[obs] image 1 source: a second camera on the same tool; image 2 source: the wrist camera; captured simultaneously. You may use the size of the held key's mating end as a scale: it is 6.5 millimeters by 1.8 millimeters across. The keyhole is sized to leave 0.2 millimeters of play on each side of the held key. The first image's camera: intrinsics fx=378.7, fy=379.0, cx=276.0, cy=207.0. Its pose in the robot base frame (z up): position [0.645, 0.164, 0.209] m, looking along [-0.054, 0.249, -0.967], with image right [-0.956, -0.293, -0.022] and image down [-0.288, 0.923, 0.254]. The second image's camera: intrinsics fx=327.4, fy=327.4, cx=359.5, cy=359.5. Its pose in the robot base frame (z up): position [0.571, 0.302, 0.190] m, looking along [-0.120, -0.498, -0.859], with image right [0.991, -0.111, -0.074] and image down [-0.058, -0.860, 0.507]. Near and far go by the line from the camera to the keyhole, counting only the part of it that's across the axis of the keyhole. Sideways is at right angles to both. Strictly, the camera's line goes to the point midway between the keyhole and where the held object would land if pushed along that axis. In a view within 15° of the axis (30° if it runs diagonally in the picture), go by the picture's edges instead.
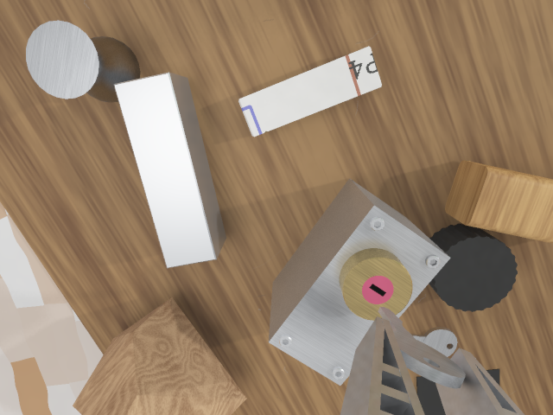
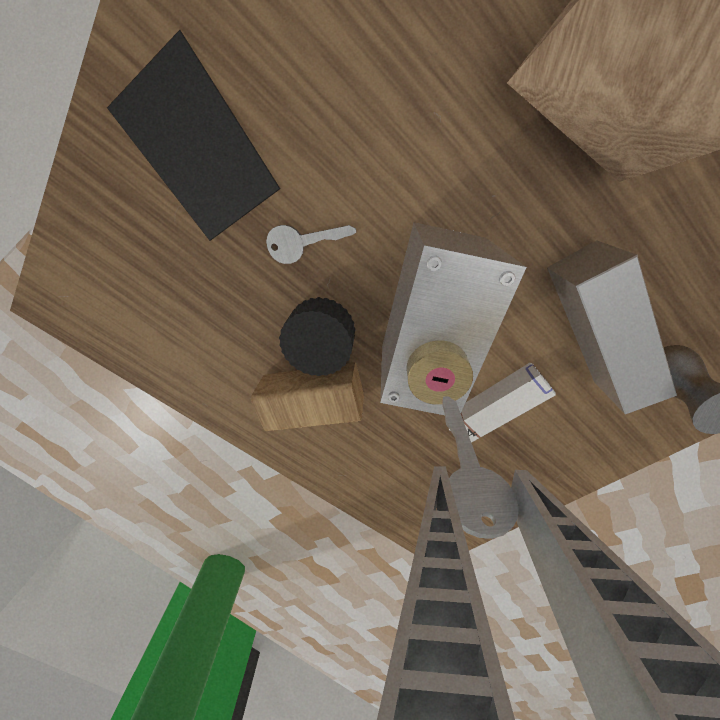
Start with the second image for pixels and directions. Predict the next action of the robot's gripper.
Swing the held key's back end 4° left and 13° towards the camera, pivoting on its tip. Roll it 12° clockwise, as seen from its back end. Shift the held key 0.9 mm away from the camera. Then guide it straight in.
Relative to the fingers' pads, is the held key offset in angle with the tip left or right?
Left
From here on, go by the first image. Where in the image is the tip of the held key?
[385, 310]
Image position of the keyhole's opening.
[377, 290]
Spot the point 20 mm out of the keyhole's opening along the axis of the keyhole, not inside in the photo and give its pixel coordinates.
[391, 316]
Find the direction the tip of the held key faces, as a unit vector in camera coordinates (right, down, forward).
[0.07, -0.02, 1.00]
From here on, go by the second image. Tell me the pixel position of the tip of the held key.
[445, 397]
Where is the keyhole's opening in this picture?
[440, 379]
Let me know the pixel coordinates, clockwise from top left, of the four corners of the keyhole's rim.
[433, 376], [448, 379], [447, 383], [431, 380]
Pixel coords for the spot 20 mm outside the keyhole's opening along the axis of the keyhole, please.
[447, 409]
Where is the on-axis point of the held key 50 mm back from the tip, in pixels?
[491, 532]
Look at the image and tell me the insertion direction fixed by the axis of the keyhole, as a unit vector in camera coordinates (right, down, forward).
[0.07, -0.51, 0.86]
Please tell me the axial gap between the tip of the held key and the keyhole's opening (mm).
14.2 mm
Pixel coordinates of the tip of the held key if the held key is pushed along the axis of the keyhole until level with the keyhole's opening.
[440, 378]
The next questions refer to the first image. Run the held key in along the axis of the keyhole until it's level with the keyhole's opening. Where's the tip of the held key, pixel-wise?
[376, 292]
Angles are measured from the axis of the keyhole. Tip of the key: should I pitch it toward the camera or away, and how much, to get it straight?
Toward, 13°
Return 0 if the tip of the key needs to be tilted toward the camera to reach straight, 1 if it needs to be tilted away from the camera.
0
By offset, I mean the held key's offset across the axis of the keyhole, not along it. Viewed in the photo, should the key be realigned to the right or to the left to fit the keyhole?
Right
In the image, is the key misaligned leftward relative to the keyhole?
Yes
